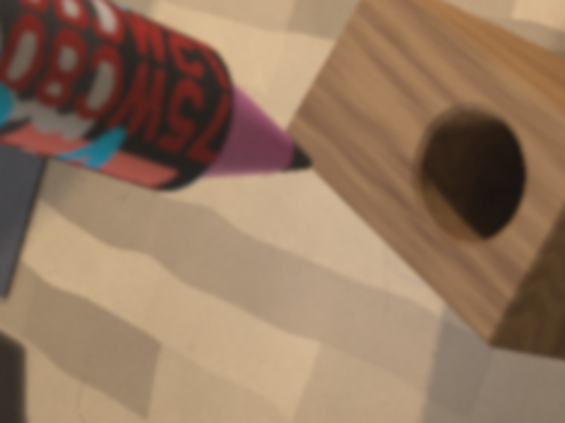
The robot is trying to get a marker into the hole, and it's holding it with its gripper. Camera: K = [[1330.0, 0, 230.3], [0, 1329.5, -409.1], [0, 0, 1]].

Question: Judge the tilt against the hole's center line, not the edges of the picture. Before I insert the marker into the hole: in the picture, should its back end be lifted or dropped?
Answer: Dropped

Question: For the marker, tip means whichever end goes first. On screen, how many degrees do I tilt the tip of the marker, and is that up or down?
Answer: 2°, up

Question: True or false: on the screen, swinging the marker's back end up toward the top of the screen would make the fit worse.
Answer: True

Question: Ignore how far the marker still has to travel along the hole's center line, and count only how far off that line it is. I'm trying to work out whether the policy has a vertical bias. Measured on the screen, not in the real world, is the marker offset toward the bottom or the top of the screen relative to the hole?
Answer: Bottom

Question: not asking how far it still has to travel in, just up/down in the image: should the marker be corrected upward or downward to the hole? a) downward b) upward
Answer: b

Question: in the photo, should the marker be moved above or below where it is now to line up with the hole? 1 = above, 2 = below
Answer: 1

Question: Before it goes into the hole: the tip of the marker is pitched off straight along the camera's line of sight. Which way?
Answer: Away from the lens

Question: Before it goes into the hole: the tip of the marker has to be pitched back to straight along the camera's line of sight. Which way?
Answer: Toward the lens
